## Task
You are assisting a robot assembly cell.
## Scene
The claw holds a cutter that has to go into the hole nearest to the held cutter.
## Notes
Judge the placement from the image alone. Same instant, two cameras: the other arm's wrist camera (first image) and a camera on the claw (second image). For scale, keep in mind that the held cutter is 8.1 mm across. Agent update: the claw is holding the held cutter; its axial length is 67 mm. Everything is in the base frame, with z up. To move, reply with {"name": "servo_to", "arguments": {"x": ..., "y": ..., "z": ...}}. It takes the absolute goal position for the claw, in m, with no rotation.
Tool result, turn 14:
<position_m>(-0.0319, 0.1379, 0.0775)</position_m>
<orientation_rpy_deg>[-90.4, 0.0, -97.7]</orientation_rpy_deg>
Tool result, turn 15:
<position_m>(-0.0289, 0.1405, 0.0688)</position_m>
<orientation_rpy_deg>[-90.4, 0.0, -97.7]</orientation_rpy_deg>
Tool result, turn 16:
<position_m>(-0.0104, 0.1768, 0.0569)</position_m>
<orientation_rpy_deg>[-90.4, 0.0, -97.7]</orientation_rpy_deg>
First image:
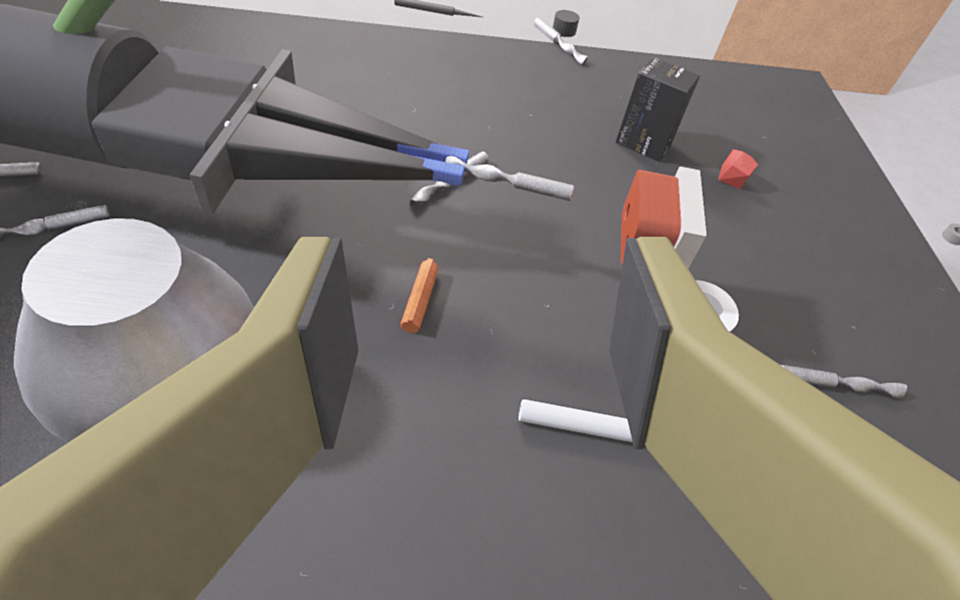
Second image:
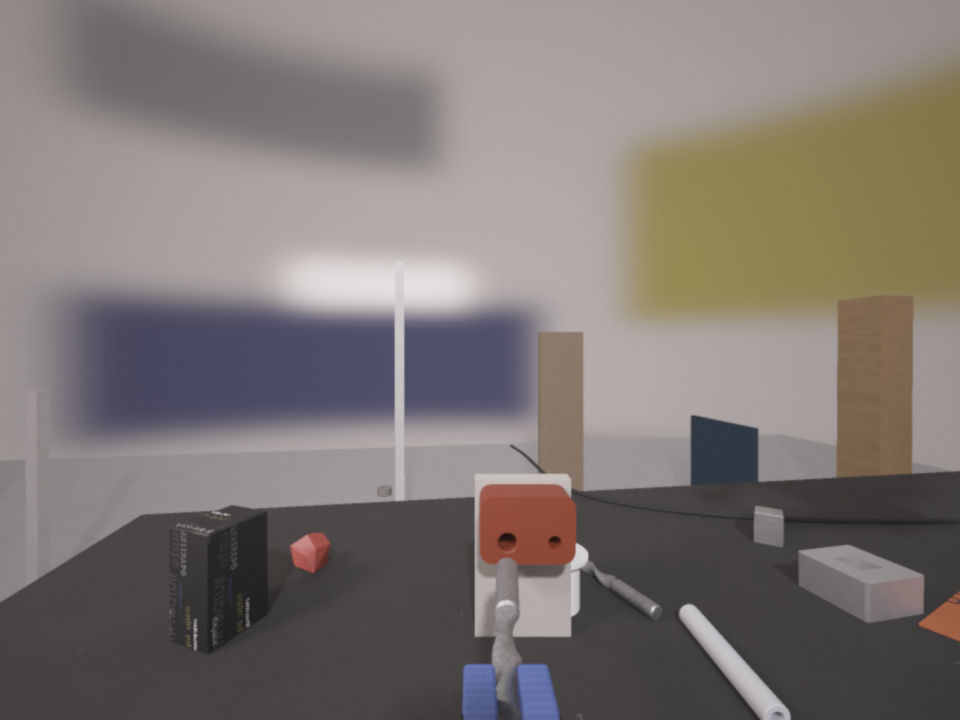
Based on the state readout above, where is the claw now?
(-0.0104, 0.1768, 0.0569)
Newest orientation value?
[-90.4, 0.0, -97.7]
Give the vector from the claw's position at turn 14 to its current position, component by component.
(0.0215, 0.0389, -0.0206)
